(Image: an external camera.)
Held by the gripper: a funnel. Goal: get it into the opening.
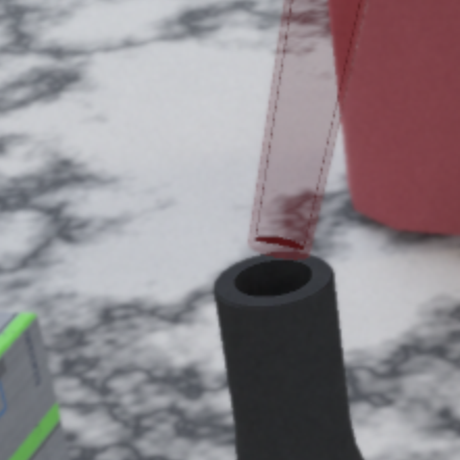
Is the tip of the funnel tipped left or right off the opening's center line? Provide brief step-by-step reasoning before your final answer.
Tip at (278, 249)
20 mm back along its center line: (310, 83)
If it were straight, that would be at (257, 90)
The difference has a component of 53.5 px right
At about 8.8 px/mm, that's 53.5 / 8.8 = 6.1 mm
Its top leans asin(6.1 / 20) = 18° that way, so its tip points left
So: Left

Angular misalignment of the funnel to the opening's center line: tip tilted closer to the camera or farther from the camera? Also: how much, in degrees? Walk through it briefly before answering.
If it were straight, the funnel would be seen about 64° from end-on
It's seen about 75° from end-on
Its top leans 75 - 64 = 11° farther from the camera, so its tip points closer to the camera
So: 11° closer

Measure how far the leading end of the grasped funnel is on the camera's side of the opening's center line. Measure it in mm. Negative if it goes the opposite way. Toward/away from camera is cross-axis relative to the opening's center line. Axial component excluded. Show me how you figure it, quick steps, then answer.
Tip at (278, 249), opening at (273, 278)
Gap along the axis ≈ 11.8 mm
Pushed straight in, it lands at (289, 335)
Its miss has a component of 59.4 px closer to the camera
Scale that way ≈ 3.66 px/mm
Offset = 59.4 / 3.66 = 16.2 mm
So: 16.2
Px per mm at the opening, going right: 7.6
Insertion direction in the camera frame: [0.14, 0.84, 0.53]
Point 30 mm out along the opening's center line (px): (244, 59)
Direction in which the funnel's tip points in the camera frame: [-0.17, 0.92, 0.37]
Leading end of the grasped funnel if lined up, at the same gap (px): (262, 196)
